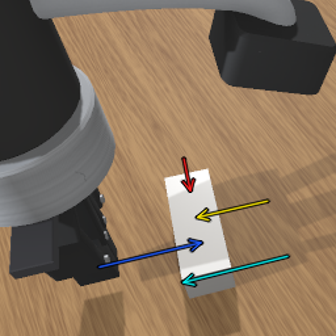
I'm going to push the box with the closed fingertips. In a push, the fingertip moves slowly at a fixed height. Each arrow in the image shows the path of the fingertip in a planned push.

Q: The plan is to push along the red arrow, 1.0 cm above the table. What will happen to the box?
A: It slides along with almost no turn.
